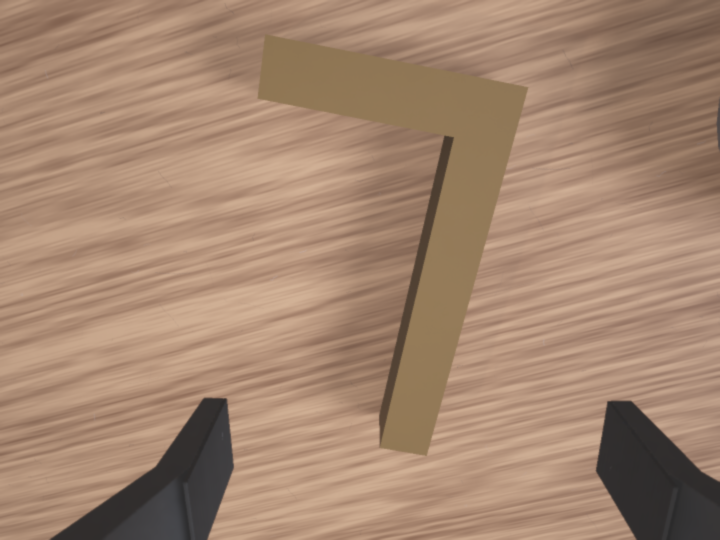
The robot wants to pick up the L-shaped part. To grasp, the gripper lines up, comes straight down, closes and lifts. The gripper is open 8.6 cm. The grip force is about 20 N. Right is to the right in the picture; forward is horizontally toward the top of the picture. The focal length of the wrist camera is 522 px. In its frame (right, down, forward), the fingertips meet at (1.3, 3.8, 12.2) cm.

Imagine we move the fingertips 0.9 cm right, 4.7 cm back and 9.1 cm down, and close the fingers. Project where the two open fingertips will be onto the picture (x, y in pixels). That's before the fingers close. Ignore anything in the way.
(314, 396) and (516, 397)

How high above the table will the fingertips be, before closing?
1.2 cm

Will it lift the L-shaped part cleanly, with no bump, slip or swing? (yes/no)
yes

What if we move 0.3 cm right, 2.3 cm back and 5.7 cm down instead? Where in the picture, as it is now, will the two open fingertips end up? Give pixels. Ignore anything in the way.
(286, 389) and (531, 391)
